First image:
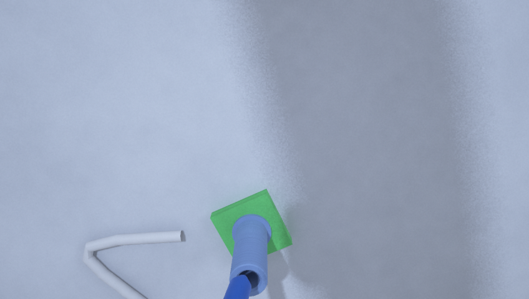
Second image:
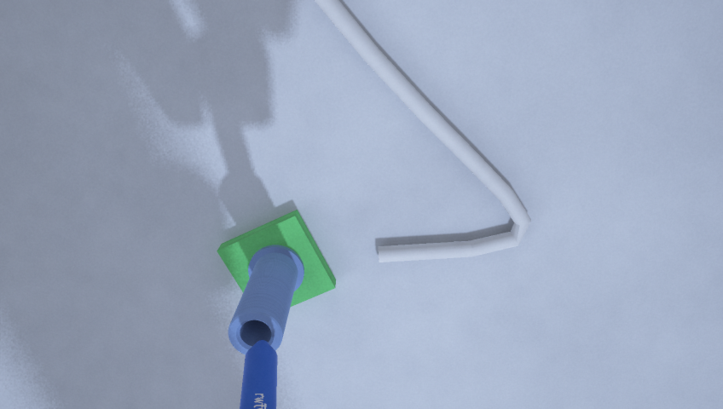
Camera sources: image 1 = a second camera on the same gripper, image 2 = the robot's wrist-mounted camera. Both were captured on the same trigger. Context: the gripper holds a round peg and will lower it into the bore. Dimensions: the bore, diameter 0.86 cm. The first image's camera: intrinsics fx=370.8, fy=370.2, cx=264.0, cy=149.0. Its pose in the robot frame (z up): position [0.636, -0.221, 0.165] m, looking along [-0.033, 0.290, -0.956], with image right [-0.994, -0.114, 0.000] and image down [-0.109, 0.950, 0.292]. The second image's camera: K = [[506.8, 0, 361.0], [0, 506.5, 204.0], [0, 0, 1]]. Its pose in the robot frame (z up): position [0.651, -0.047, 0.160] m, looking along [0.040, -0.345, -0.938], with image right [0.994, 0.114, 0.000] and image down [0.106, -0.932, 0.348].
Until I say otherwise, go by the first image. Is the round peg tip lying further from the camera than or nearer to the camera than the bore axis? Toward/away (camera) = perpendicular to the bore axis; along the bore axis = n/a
Nearer

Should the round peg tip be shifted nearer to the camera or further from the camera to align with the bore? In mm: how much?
Further, 2 mm

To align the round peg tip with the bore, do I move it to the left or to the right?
Right

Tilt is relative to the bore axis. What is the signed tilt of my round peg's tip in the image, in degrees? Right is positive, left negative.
8°

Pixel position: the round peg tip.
[242, 278]

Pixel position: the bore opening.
[248, 281]

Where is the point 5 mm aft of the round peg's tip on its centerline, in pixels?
[240, 286]

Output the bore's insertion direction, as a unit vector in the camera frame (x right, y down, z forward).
[0.00, -0.29, 0.96]

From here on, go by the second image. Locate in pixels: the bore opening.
[255, 335]

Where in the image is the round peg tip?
[262, 345]

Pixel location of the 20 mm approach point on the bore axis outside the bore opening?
[238, 385]

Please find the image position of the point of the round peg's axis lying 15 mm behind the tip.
[259, 385]

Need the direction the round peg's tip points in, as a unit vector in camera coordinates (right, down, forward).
[-0.14, -0.40, 0.91]

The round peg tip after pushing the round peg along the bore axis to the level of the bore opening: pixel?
[263, 342]

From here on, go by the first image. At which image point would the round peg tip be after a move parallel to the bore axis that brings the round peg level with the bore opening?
[243, 276]

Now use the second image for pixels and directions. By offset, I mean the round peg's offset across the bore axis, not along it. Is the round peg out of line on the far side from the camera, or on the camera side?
On the far side from the camera, 1 mm.

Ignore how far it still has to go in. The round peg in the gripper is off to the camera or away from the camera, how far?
Away from the camera, 1 mm.

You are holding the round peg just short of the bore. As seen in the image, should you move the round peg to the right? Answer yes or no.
No

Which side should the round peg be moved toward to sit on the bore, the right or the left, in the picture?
left
